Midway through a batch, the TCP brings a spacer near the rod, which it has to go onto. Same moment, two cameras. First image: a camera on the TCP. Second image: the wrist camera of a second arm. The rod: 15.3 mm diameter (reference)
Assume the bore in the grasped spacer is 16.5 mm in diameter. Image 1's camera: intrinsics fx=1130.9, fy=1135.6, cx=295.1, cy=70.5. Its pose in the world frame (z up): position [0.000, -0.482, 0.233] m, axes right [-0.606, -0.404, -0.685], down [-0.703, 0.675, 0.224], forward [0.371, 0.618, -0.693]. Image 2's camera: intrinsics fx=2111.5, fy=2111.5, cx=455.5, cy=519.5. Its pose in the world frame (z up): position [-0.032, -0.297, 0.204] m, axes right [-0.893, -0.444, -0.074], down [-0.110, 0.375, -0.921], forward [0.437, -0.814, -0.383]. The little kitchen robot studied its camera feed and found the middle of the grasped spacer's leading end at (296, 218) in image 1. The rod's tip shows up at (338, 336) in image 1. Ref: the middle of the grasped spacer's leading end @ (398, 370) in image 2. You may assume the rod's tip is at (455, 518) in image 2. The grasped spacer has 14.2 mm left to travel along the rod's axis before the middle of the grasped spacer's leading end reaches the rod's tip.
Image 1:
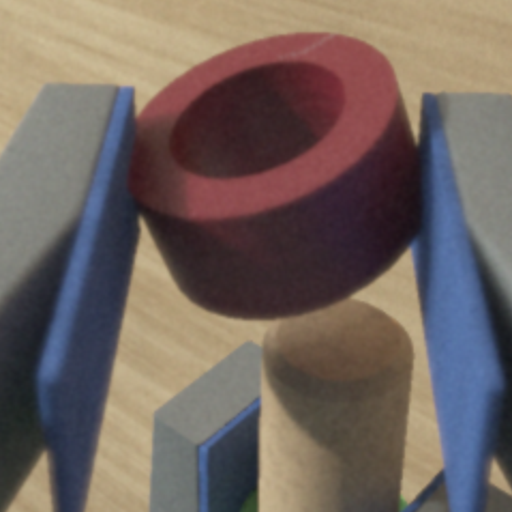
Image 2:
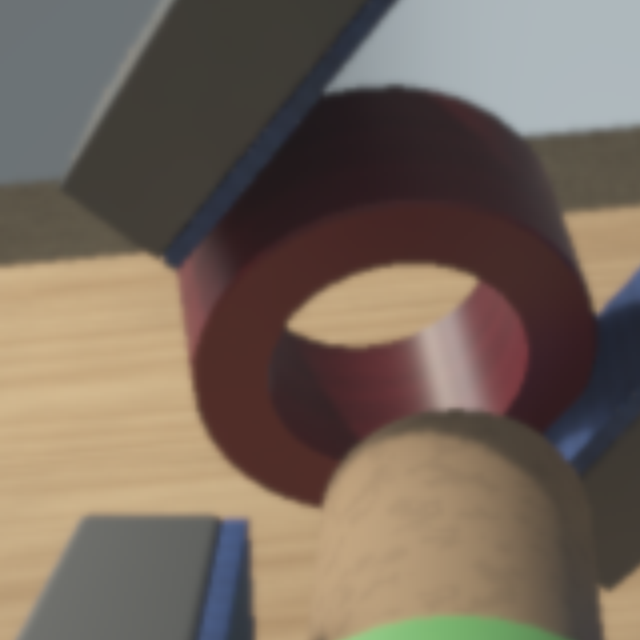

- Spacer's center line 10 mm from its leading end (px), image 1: (264, 136)
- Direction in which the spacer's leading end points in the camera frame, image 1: [0.29, 0.79, 0.53]
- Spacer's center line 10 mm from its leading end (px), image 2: (374, 271)
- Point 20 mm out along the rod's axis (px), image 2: (455, 373)
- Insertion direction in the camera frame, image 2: [0.00, 0.48, -0.88]
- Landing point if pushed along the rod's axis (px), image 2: (392, 473)
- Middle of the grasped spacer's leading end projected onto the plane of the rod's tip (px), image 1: (292, 335)

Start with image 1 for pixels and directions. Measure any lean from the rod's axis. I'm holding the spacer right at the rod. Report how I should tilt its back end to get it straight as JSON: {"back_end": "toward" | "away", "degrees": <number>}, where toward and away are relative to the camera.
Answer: {"back_end": "away", "degrees": 7}

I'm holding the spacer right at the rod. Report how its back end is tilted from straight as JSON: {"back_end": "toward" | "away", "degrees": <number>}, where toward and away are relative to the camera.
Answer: {"back_end": "toward", "degrees": 7}

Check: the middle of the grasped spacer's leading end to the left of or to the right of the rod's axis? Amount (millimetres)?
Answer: 4.6 mm left

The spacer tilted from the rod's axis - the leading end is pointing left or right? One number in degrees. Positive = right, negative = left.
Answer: 18

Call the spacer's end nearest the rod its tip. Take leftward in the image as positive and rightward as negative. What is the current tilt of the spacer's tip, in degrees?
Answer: -18°

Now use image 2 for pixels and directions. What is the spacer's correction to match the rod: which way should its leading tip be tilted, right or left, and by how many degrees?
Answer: Left, 11 degrees

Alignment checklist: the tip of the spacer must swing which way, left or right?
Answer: left

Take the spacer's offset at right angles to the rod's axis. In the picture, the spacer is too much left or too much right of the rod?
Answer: Too much left

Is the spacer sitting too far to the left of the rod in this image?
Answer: Yes
